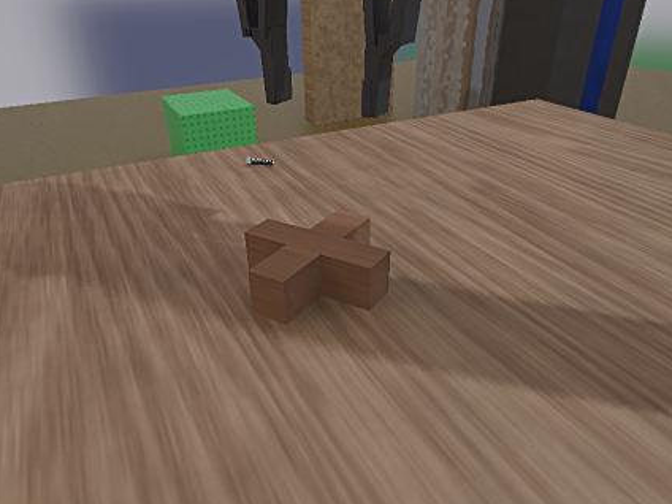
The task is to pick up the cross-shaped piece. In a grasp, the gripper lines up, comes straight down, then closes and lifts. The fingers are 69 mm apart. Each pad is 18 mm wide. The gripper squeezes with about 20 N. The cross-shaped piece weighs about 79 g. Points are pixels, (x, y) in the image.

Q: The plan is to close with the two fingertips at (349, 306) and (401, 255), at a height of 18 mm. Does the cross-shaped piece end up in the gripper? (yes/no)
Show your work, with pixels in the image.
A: Way in: clear.
The fingers overlap it by 12 mm from their tips.
Width at the pads: 25 mm
Once gripped, the pads press on it head-on.
Weight: about 79 g
Center of mass: (315, 261), 45 mm horizontally from the middle of where it's gripped
The pads can hold that.
Answer: yes
